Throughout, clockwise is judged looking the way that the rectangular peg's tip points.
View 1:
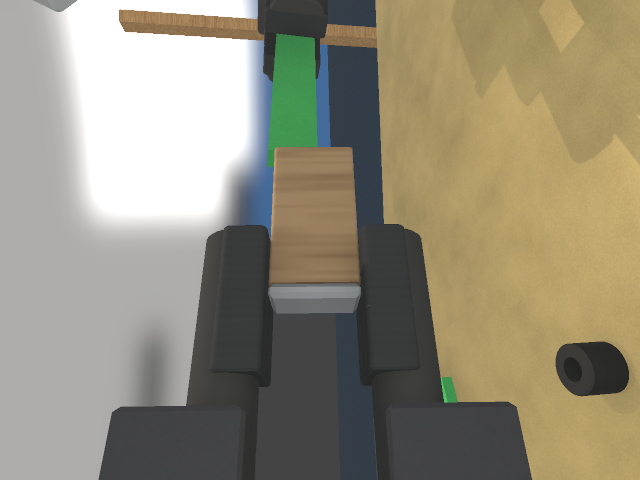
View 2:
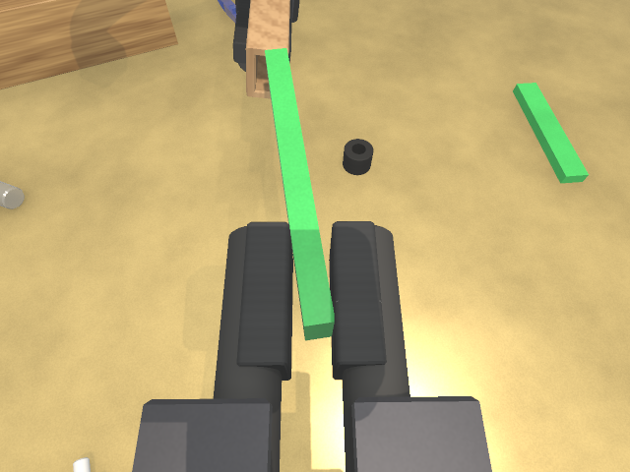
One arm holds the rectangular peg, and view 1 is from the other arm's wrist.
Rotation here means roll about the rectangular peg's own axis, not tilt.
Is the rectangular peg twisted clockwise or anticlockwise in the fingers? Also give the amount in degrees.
0°
